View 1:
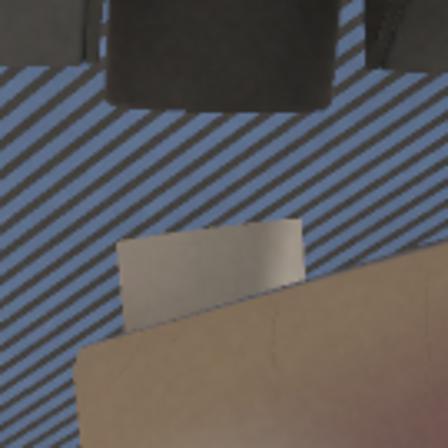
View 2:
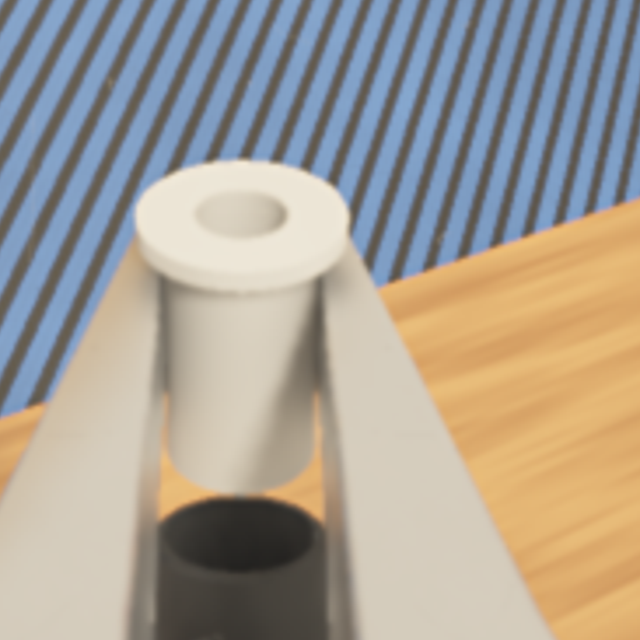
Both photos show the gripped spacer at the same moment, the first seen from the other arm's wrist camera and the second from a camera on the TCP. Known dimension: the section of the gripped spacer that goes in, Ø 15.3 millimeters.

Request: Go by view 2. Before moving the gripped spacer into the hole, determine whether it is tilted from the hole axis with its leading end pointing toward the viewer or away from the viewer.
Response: away
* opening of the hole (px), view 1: [216, 106]
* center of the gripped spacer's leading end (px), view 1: [207, 230]
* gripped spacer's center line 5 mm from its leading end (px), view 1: [212, 292]
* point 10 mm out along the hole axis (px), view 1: [207, 235]
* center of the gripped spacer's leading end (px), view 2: [240, 444]
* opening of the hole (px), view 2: [240, 533]
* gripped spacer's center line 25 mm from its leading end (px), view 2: [241, 229]
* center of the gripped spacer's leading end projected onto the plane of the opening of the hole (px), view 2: [240, 533]
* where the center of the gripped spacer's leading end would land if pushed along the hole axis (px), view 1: [216, 106]
